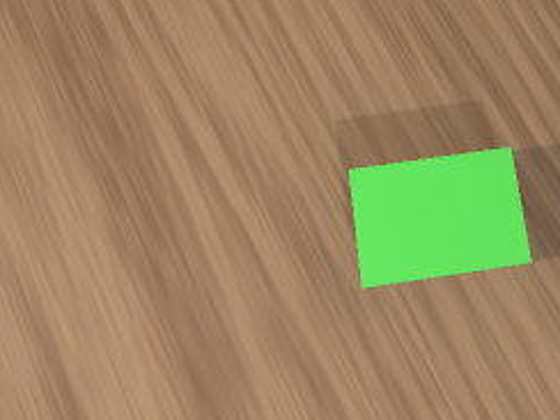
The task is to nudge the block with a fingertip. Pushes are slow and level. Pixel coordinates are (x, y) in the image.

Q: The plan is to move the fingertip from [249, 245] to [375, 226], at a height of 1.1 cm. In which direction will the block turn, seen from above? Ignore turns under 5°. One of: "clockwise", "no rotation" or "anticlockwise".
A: no rotation
